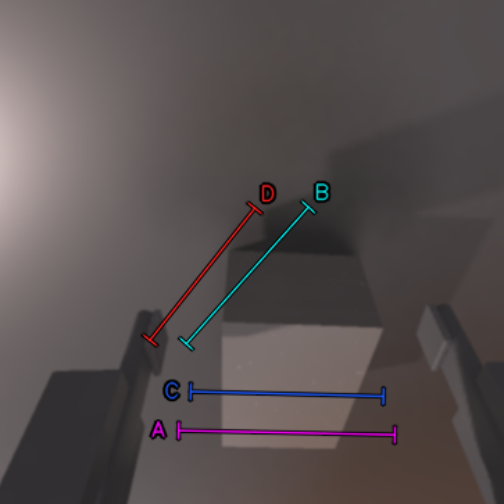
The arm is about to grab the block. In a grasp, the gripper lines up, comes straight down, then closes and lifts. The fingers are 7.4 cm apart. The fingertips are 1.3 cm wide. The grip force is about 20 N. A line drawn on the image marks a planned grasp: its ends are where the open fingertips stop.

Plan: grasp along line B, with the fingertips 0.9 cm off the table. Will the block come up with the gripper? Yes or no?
No
